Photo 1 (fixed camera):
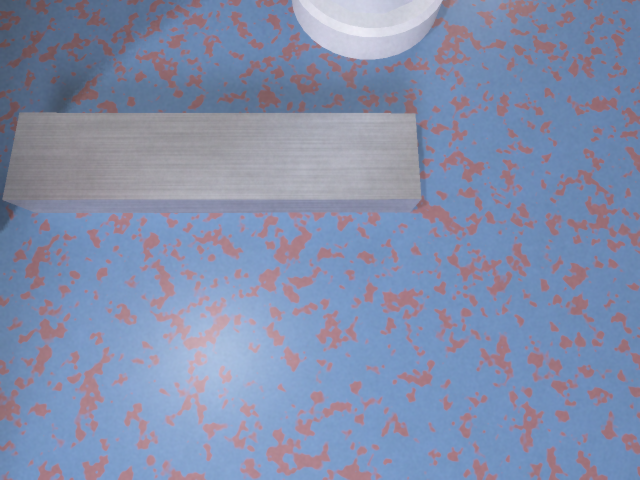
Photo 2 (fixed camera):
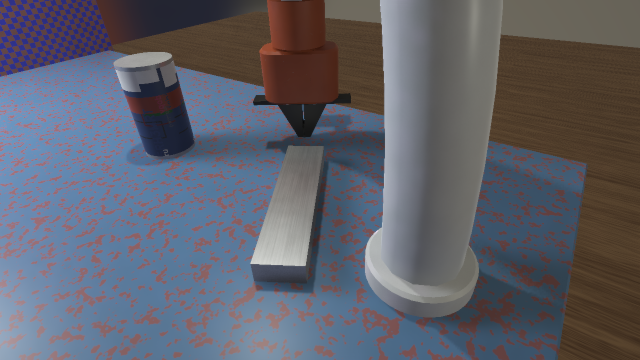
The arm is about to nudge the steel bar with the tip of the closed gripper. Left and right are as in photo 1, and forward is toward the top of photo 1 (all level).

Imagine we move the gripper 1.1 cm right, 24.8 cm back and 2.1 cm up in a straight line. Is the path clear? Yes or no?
No
